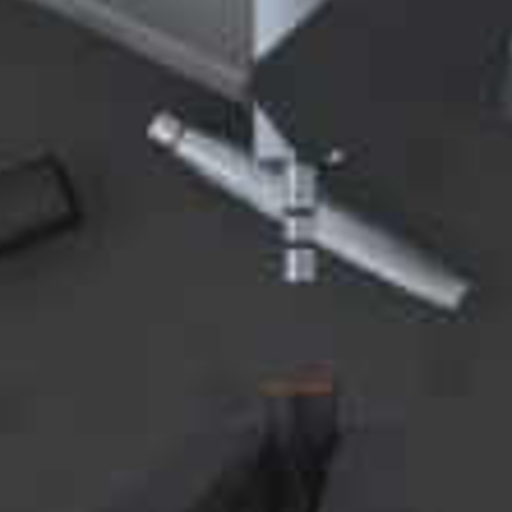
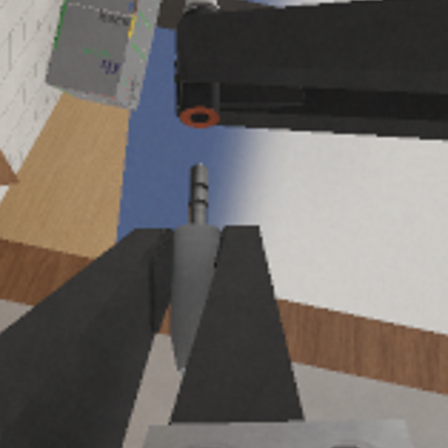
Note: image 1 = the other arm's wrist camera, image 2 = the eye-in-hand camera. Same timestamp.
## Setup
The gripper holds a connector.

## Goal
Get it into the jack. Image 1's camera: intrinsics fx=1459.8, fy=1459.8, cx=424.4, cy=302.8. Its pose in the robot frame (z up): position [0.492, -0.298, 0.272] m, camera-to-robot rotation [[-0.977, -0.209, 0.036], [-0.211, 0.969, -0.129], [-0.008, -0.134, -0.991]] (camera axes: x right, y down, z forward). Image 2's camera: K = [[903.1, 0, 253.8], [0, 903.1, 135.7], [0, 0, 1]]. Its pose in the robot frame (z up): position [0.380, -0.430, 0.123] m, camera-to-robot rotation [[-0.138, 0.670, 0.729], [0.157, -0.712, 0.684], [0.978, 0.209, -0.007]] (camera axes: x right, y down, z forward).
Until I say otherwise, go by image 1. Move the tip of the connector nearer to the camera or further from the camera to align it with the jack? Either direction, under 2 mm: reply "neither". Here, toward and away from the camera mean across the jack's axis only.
neither
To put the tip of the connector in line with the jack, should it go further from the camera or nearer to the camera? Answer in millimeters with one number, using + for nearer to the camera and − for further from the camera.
0.0
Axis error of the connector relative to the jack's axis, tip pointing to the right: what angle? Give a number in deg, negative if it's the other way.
0
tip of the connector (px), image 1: [300, 286]
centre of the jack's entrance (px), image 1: [300, 386]
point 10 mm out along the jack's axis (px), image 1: [300, 296]
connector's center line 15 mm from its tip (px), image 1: [299, 149]
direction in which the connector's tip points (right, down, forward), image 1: [0.00, 1.00, 0.07]
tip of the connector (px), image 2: [198, 167]
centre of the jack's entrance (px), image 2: [199, 117]
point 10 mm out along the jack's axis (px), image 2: [198, 162]
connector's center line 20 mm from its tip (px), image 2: [197, 264]
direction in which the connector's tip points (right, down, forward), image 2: [-0.02, -0.86, 0.51]
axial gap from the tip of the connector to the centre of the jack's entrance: 11.1 mm
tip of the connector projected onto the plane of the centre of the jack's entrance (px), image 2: [199, 117]
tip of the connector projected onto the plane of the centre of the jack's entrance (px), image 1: [300, 386]
